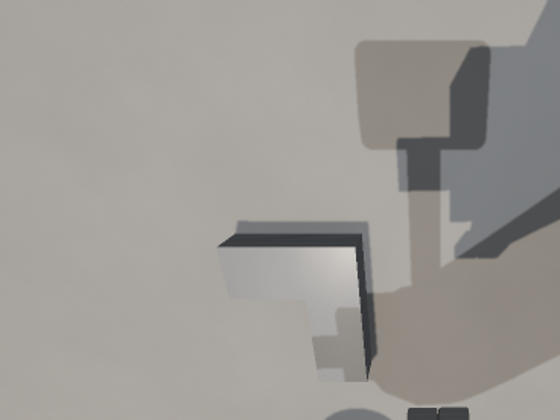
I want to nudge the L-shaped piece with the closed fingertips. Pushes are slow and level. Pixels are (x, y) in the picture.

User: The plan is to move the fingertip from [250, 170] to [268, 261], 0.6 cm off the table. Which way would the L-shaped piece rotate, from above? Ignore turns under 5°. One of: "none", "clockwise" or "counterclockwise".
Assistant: counterclockwise
